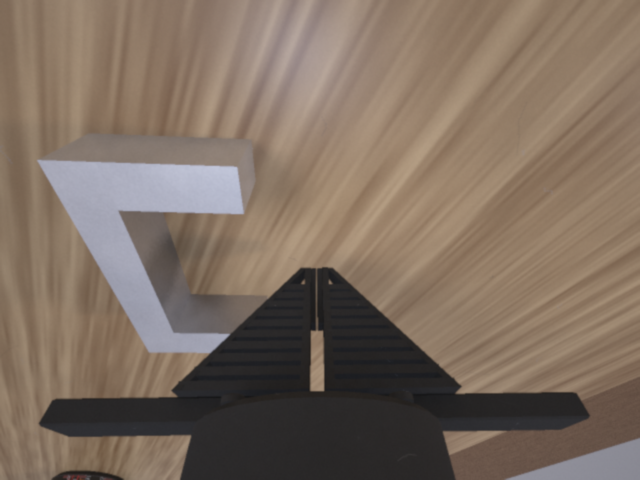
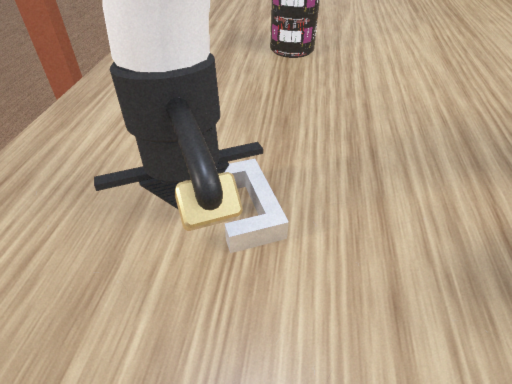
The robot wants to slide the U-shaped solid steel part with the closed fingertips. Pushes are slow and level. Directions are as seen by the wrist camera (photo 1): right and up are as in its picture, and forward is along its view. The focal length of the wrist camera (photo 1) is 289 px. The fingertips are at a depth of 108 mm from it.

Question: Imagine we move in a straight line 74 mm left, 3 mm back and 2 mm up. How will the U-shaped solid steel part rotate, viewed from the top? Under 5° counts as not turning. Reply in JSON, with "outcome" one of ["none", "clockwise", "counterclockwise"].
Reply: {"outcome": "none"}
